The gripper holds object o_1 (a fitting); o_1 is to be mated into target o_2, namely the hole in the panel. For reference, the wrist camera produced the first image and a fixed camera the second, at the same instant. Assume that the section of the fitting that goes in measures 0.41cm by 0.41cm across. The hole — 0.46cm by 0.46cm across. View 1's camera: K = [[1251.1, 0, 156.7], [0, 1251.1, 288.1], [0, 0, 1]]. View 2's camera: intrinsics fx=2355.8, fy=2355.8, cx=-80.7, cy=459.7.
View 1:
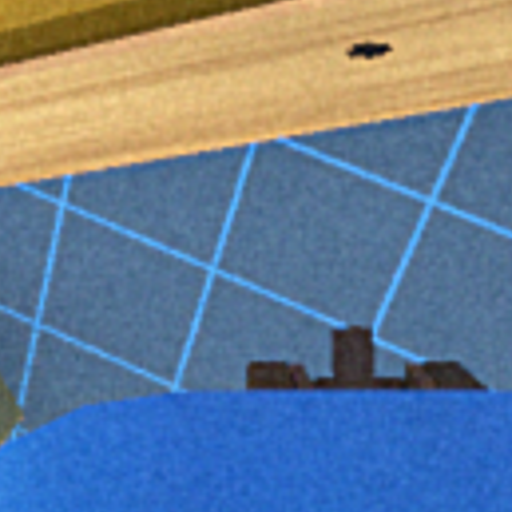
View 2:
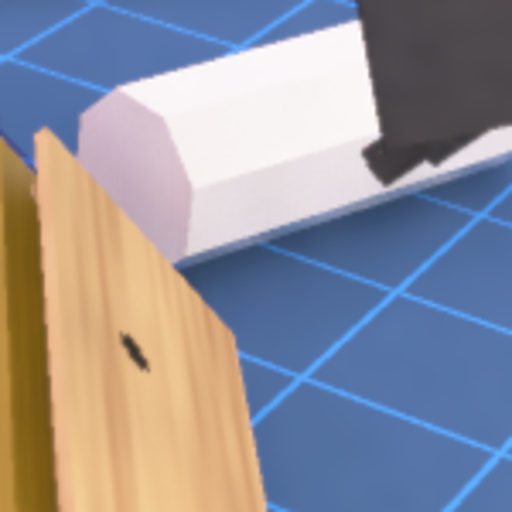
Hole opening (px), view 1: (368, 50)
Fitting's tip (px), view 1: (352, 329)
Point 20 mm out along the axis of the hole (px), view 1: (375, 239)
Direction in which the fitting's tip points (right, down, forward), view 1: [0.00, -0.98, 0.19]
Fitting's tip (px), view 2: (373, 169)
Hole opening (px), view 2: (134, 352)
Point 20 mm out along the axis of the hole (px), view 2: (303, 237)
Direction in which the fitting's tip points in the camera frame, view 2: [-0.76, 0.53, 0.38]
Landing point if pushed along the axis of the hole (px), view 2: (118, 343)
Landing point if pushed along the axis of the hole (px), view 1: (343, 44)
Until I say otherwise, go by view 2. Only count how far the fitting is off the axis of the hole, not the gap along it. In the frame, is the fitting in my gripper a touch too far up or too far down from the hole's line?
up
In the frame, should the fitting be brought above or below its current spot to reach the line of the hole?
Below
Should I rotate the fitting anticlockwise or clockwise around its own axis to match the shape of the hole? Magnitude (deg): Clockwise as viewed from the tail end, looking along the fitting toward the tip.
Anticlockwise, 22 degrees
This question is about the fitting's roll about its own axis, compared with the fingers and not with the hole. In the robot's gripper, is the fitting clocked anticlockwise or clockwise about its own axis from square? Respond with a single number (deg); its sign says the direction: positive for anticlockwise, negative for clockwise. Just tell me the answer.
+8
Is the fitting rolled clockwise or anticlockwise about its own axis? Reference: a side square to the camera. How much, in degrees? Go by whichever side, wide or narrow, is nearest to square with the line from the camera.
Hard to tell from this view: probably between 24 degrees clockwise and 13 degrees anticlockwise. A closer look or another angle would help.
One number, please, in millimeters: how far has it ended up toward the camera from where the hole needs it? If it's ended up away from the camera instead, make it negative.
+2.8 mm
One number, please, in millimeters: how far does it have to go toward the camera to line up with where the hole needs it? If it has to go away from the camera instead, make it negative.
-2.8 mm
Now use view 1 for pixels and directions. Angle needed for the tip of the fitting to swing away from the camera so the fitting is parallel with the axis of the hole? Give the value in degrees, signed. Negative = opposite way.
0
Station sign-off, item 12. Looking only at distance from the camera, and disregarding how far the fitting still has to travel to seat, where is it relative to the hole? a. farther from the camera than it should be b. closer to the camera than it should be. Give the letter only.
b
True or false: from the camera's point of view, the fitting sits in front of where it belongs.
True
